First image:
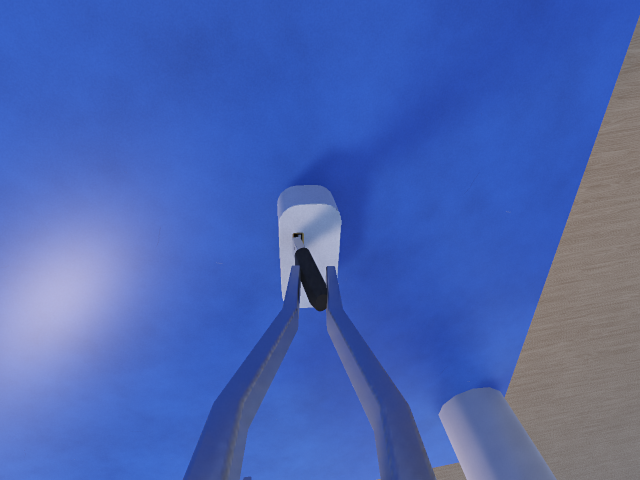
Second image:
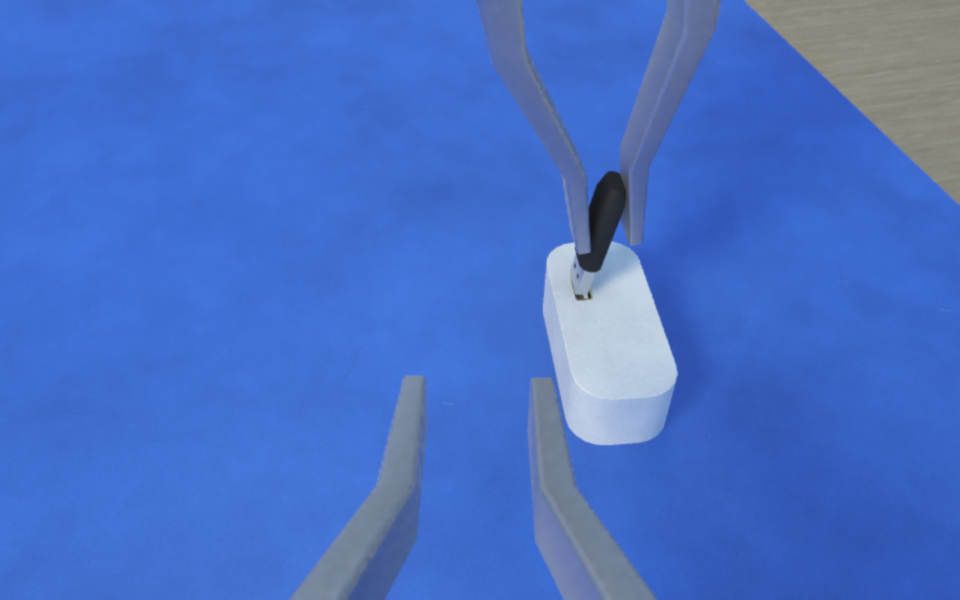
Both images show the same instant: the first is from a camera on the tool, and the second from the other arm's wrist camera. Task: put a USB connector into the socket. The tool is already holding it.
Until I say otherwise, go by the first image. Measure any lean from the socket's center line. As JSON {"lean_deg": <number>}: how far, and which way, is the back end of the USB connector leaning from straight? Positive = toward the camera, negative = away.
{"lean_deg": -2.8}

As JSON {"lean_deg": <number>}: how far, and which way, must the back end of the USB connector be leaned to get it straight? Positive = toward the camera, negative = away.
{"lean_deg": 2.8}

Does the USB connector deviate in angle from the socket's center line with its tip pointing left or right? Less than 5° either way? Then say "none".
Left
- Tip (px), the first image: (296, 245)
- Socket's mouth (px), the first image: (298, 243)
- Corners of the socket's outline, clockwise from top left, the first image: (293, 233), (302, 233), (302, 251), (294, 252)
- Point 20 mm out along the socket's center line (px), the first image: (301, 264)
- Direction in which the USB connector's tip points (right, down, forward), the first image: [-0.30, -0.54, 0.79]
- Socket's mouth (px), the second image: (581, 286)
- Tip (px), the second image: (578, 283)
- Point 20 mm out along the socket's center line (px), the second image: (586, 243)
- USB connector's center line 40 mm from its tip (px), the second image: (611, 194)
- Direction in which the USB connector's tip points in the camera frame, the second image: [-0.18, 0.69, 0.70]
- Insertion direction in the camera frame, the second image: [-0.01, 0.71, 0.70]
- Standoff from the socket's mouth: 2 mm
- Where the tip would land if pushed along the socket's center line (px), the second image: (577, 287)
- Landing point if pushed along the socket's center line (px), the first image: (295, 243)
